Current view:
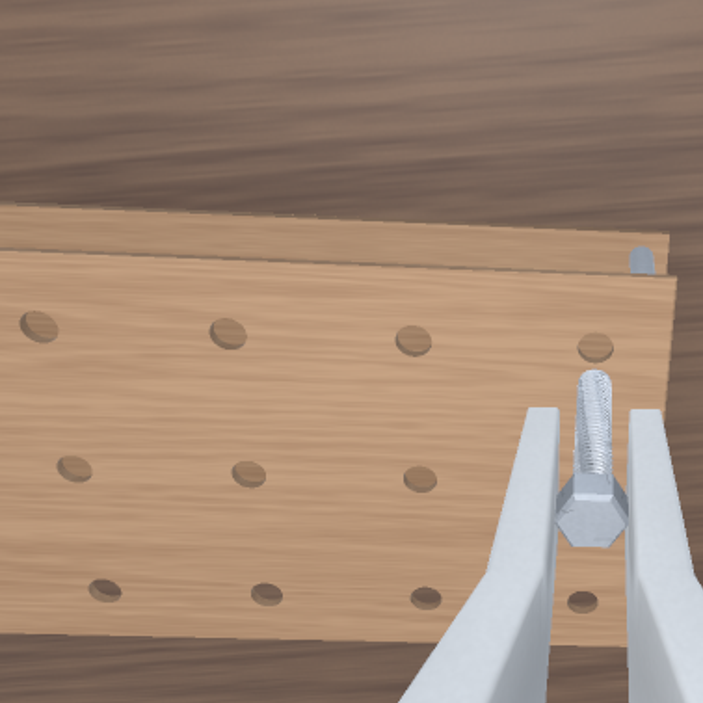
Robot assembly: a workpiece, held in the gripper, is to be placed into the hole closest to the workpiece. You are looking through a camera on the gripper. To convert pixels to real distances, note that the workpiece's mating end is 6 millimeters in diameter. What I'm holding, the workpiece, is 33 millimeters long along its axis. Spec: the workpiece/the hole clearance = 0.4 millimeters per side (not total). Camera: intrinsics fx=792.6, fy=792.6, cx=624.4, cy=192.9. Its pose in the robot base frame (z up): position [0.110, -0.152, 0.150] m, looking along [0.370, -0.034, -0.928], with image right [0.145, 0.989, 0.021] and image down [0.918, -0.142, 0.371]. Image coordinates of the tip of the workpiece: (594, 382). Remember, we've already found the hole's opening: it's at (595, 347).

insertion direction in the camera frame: [-0.02, -0.37, 0.93]
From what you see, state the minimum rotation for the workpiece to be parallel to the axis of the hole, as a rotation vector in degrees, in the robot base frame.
[0, 0, 0]
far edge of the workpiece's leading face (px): (594, 396)
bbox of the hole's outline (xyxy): [577, 332, 613, 363]
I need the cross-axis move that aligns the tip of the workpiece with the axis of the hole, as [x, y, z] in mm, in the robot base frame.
[0.1, 0.0, 0.0]
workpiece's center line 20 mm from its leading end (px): (593, 460)
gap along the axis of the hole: 11.3 mm
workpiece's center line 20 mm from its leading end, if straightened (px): (592, 460)
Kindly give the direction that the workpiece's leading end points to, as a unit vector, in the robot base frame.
[0.00, 0.00, -1.00]
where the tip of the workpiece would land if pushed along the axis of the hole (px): (595, 347)
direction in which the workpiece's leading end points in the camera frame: [-0.02, -0.37, 0.93]
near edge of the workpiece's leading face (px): (595, 368)
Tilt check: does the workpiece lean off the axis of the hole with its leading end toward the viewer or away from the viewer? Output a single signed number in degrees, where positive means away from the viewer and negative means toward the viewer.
0
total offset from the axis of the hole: 0.1 mm
